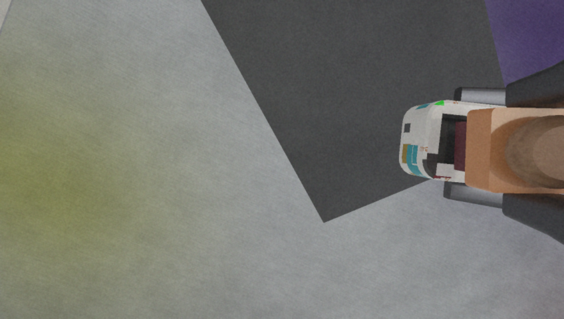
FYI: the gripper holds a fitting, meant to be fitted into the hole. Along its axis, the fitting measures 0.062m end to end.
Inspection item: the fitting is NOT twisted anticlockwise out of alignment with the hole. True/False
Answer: False
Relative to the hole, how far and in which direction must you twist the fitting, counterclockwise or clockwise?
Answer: Twist it 5° clockwise.
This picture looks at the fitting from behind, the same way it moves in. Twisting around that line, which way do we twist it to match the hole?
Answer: Clockwise.
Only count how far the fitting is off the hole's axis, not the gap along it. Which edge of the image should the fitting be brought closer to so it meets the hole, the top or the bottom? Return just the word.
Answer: top
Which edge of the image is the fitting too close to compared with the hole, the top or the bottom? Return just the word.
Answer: bottom
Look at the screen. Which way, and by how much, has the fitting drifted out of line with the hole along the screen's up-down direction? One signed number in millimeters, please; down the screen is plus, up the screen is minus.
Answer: +2 mm
